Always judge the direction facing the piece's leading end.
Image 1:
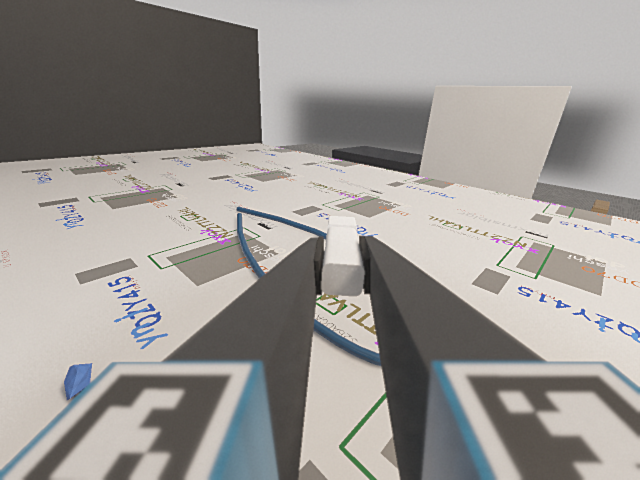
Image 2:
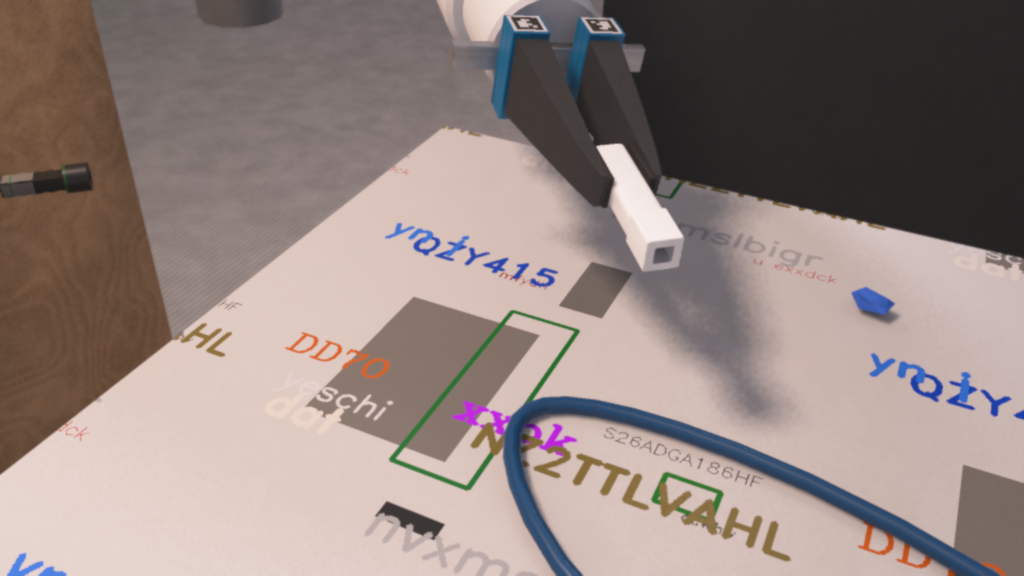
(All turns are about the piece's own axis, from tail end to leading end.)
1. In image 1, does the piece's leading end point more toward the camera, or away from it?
Away
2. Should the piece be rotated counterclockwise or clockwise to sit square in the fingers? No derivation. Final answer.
Clockwise
